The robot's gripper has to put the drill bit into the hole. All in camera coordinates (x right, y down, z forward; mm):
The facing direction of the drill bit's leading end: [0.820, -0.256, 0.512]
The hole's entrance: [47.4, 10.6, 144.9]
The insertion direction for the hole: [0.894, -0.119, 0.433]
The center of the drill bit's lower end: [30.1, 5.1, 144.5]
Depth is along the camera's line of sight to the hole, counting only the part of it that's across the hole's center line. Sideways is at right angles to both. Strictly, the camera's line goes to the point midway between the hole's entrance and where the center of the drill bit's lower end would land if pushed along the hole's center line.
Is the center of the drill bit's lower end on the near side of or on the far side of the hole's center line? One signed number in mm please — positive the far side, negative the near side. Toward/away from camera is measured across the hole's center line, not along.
5.9
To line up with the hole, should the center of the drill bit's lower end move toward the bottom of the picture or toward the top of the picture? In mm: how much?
Down, 8.5 mm
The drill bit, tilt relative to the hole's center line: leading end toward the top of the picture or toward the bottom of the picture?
Up
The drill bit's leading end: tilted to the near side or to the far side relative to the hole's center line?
Far side
